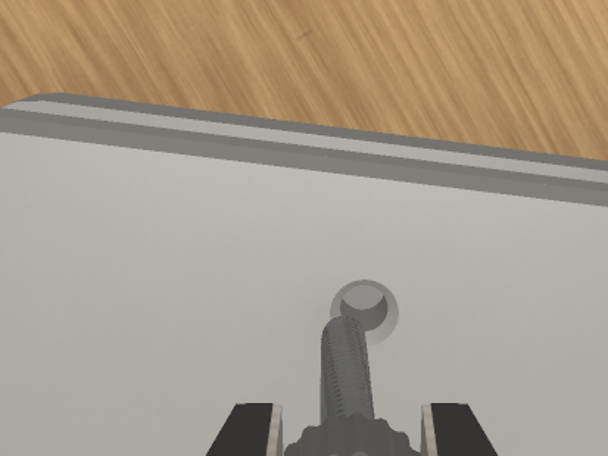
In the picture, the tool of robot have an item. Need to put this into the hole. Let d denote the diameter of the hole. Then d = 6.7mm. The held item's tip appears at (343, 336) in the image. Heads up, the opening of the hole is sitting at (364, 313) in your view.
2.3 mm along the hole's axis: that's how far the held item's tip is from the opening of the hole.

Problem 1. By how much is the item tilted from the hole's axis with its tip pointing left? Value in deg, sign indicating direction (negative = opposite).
1

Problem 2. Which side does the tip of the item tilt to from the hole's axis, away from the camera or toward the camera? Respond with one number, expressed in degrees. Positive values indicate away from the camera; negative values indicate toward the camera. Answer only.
2

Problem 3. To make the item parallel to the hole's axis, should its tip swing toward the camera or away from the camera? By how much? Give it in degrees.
2 degrees toward

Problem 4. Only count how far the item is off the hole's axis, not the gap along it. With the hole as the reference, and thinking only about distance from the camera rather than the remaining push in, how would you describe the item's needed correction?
Closer to the camera

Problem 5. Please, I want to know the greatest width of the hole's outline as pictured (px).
48

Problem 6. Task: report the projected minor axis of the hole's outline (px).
47

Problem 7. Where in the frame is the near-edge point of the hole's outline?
(363, 289)

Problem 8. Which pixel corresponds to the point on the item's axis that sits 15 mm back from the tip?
(346, 399)

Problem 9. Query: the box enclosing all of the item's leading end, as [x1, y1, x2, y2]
[321, 315, 364, 357]

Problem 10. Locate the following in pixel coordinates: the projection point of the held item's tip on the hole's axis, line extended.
(364, 321)

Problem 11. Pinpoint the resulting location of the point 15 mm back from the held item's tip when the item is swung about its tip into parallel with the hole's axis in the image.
(344, 405)

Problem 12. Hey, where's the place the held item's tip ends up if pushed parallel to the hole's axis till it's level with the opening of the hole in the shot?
(343, 328)
